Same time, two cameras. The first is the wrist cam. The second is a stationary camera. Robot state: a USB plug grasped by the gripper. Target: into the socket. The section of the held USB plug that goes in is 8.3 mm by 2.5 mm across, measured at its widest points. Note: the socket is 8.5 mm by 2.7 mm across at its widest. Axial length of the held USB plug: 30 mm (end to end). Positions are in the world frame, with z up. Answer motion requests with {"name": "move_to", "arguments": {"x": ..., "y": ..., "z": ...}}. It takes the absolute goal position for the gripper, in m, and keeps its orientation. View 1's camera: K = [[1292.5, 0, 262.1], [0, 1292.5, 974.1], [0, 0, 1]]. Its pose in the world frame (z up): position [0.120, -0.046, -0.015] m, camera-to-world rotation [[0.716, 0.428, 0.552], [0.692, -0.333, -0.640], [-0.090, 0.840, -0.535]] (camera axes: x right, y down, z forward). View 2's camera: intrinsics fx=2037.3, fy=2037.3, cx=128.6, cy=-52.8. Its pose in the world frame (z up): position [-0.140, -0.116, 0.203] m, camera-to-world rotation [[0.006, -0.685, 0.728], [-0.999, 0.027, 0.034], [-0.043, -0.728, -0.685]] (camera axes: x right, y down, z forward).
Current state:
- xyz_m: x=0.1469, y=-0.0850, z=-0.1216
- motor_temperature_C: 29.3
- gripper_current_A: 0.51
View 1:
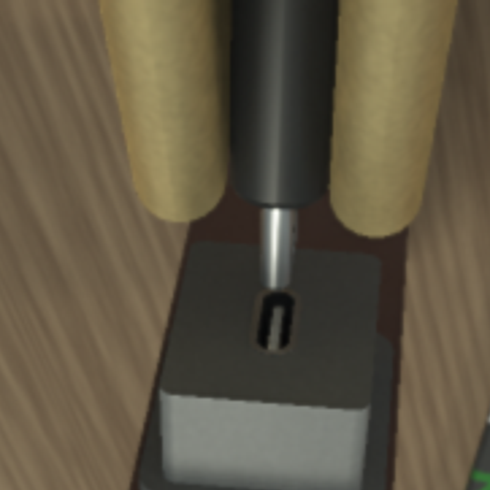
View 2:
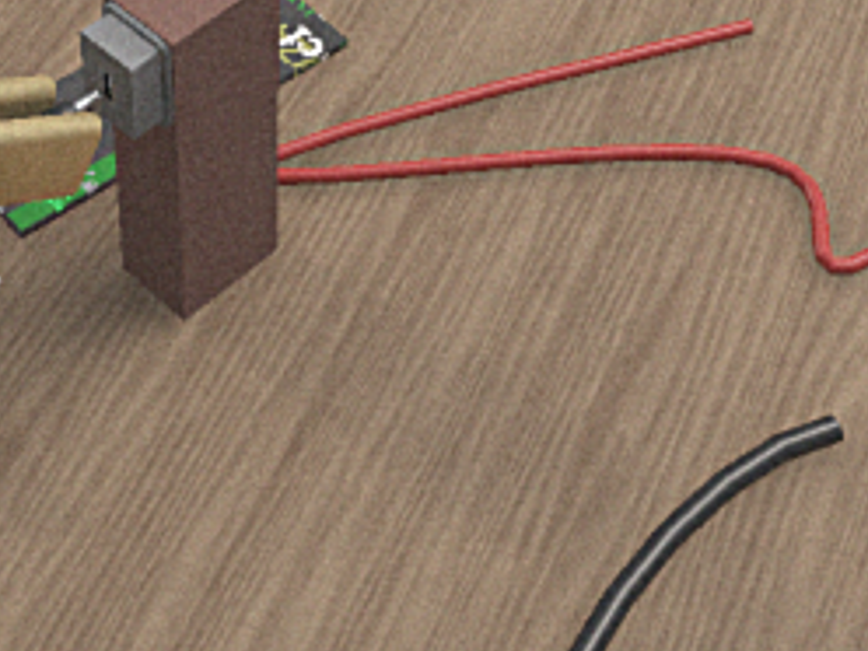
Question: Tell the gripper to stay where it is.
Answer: {"name": "move_to", "arguments": {"x": 0.1469, "y": -0.0850, "z": -0.1216}}
